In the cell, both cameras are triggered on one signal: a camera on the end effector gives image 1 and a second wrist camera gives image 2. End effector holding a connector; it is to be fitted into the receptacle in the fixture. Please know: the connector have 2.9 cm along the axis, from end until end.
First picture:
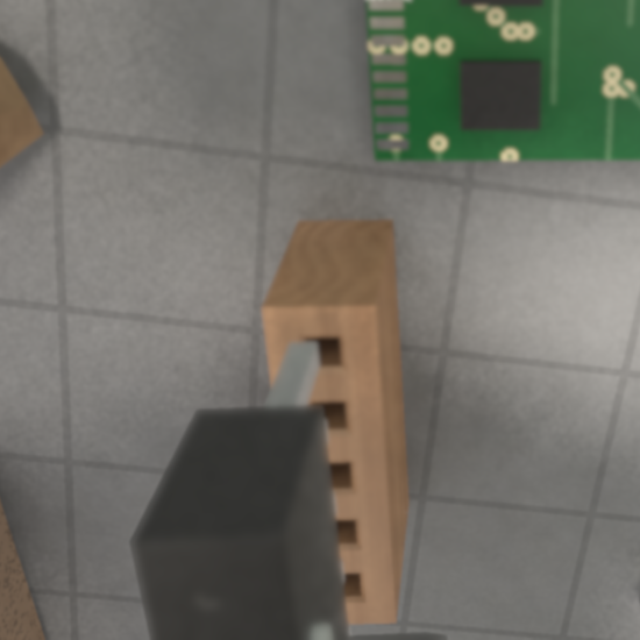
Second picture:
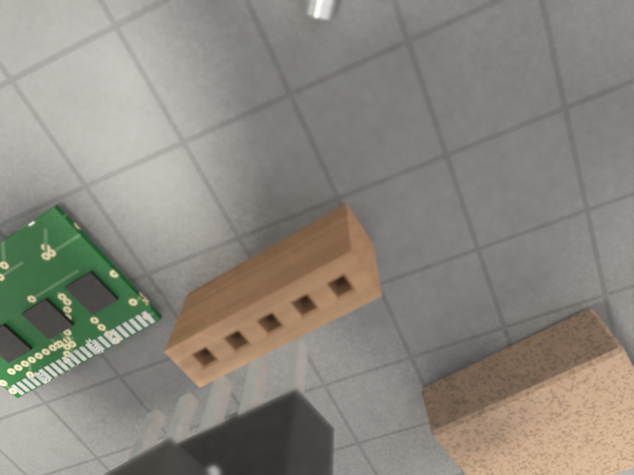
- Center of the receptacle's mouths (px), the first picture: x=334, y=478
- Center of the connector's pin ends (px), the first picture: x=322, y=502
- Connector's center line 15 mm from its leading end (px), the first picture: x=292, y=624
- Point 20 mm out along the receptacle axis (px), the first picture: x=302, y=626
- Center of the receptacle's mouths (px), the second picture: x=269, y=324
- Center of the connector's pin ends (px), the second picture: x=223, y=382
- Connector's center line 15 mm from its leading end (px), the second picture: x=202, y=456
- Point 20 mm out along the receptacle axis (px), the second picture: x=257, y=403
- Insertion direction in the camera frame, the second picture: [0.01, -0.47, 0.88]
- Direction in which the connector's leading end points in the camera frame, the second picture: [0.05, -0.50, 0.87]
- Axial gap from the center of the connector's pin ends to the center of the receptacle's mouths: 12 mm
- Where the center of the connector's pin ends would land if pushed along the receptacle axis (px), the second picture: x=234, y=336
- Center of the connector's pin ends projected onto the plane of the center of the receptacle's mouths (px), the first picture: x=340, y=422

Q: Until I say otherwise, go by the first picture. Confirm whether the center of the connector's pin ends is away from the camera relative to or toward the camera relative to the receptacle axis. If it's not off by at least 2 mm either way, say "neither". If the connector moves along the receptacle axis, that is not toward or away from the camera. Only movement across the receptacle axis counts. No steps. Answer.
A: Toward

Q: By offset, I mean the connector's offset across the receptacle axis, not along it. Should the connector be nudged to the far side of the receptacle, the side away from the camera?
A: Yes

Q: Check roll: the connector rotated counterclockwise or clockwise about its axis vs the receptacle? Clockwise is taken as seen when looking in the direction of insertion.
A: Counterclockwise

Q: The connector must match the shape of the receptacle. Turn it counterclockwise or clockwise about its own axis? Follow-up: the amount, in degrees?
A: Clockwise, 2 deg

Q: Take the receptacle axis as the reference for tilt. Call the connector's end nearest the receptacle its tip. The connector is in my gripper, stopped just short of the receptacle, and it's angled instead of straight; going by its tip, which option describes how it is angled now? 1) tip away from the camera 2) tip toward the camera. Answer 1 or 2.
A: 1

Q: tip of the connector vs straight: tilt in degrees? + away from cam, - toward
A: +3°

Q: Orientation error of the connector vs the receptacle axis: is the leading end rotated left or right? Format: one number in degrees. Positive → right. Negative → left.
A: 1
